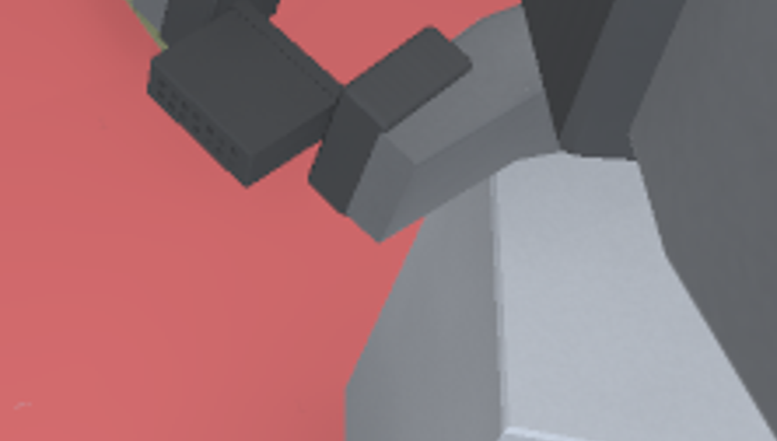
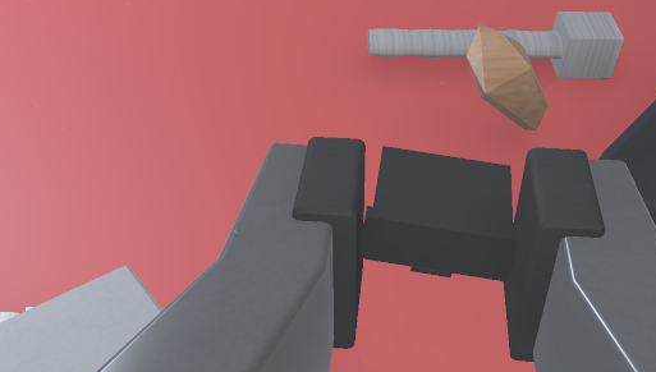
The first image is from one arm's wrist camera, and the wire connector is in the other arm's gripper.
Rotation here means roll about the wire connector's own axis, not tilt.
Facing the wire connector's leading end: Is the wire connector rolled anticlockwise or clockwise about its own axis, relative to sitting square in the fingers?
Anticlockwise
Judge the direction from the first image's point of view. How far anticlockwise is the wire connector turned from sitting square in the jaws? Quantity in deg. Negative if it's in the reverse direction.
5.8
